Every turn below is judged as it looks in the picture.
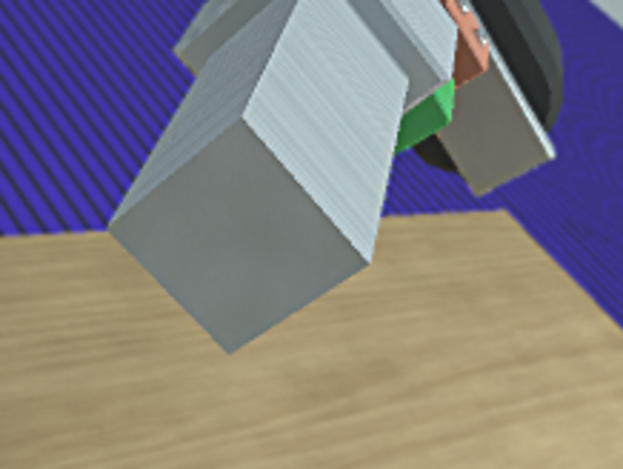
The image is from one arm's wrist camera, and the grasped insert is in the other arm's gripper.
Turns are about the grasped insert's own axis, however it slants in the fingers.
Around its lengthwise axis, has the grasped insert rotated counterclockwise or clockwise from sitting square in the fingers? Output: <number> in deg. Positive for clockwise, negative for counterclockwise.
-6
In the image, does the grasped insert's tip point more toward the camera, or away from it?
toward
